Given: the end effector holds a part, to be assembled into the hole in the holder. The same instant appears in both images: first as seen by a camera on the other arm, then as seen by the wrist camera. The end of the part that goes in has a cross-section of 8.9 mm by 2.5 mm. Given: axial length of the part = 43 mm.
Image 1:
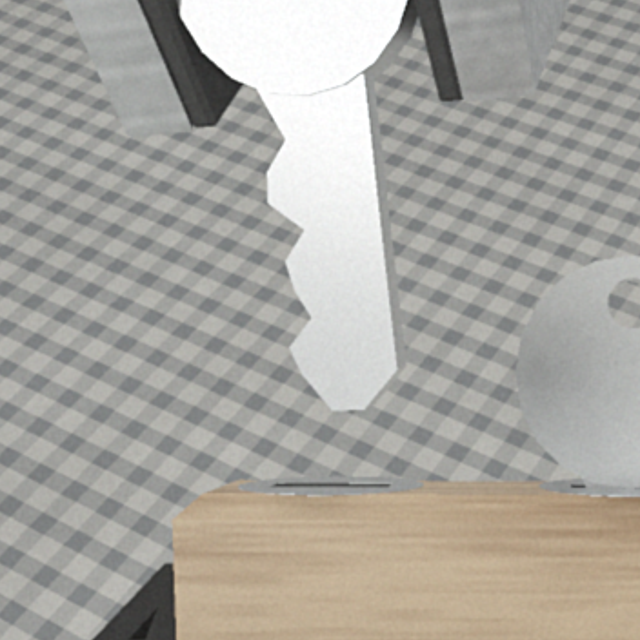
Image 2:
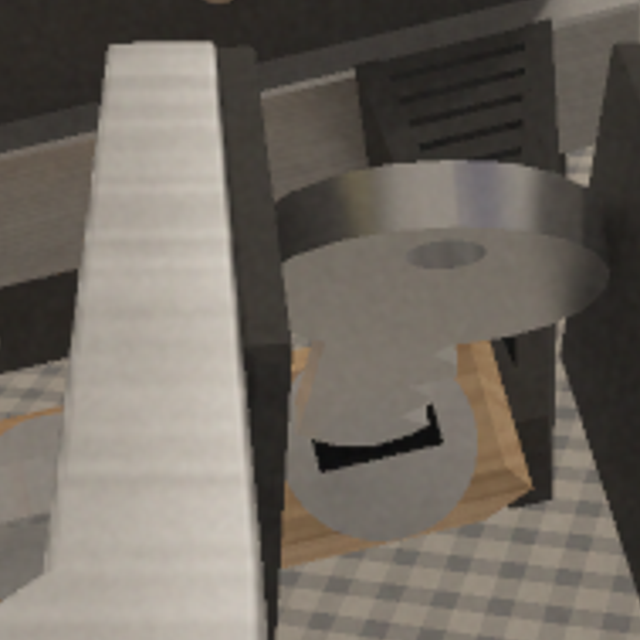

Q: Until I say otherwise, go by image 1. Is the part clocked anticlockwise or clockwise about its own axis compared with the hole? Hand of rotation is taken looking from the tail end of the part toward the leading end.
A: clockwise
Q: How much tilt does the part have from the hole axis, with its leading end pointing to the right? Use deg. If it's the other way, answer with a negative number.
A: 6
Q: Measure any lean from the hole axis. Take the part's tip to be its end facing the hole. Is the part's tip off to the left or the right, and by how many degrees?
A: The right, 6°
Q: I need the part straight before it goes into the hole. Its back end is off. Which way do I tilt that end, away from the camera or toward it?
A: Away from the camera.
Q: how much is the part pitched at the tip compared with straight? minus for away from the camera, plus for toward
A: -5°
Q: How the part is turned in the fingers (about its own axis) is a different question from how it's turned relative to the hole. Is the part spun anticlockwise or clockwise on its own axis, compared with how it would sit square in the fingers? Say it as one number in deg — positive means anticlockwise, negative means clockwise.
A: 0
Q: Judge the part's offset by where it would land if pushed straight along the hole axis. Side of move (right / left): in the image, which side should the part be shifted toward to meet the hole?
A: Left
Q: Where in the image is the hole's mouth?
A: x=332, y=485
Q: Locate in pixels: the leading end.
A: x=353, y=407
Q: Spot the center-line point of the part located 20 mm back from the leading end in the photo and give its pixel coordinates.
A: x=321, y=150
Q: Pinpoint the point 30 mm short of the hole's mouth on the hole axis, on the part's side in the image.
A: x=324, y=106
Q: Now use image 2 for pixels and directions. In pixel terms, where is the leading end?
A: x=355, y=428
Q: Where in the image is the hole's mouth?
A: x=376, y=438
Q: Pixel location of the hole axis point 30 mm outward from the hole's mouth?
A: x=411, y=369
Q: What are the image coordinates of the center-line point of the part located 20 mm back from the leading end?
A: x=392, y=340
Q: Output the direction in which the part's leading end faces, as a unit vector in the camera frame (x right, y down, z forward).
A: [0.01, 0.42, 0.91]
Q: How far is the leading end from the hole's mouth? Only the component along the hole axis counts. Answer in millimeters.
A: 6.4 mm
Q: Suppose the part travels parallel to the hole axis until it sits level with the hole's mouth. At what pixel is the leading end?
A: x=350, y=440
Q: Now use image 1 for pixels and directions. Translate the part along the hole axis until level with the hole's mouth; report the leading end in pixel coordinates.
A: x=355, y=485
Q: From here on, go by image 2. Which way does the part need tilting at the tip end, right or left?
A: Right
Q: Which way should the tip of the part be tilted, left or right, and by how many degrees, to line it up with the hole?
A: Right, 4 degrees
